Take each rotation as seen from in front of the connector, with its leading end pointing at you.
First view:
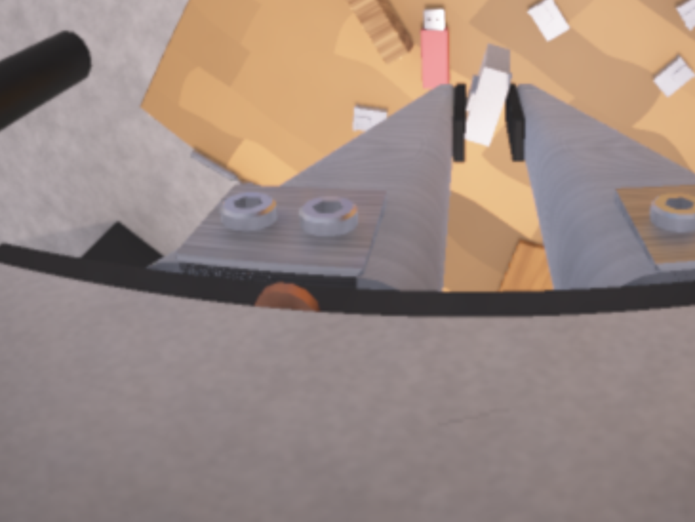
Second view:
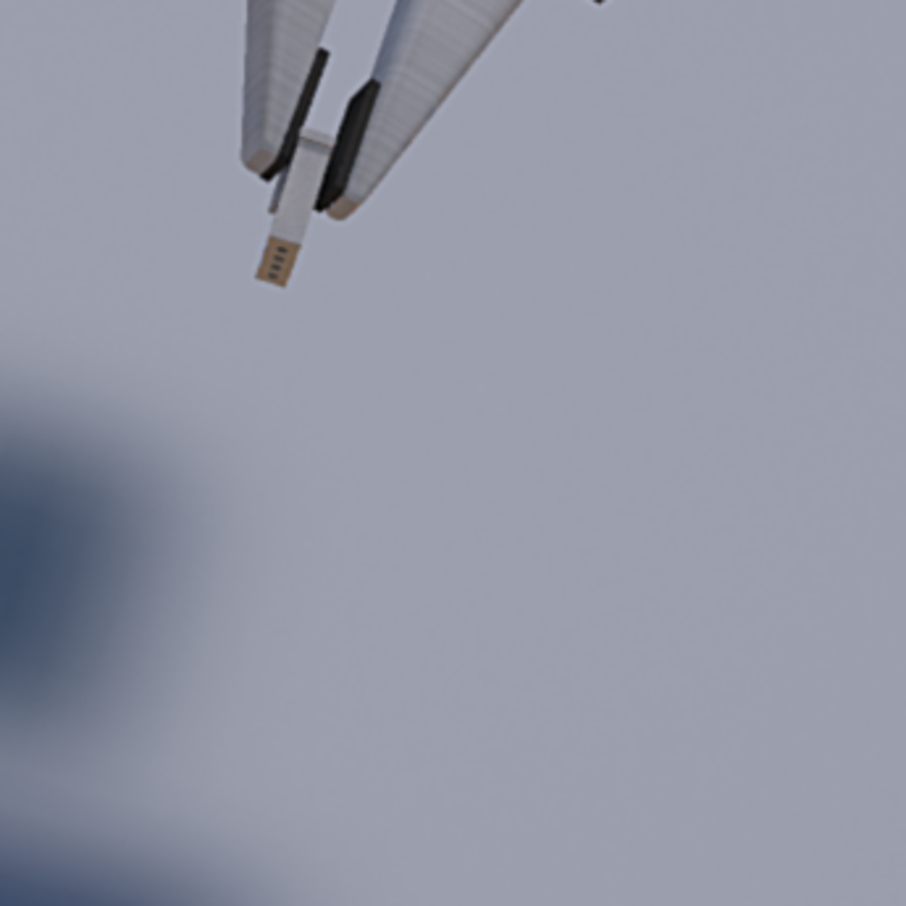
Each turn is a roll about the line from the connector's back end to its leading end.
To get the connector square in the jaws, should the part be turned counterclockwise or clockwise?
clockwise
